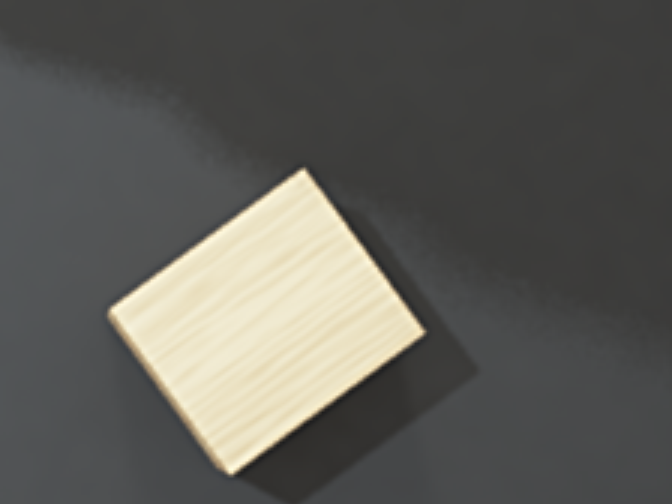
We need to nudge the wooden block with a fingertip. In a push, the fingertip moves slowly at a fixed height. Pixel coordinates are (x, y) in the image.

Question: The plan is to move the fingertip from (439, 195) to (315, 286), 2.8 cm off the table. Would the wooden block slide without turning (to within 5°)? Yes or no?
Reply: Yes
